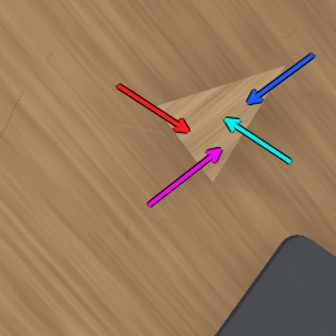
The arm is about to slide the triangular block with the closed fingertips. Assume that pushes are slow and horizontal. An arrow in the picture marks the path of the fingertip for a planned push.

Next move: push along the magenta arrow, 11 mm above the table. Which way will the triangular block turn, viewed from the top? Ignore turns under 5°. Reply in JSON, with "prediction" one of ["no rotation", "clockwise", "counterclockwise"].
{"prediction": "counterclockwise"}
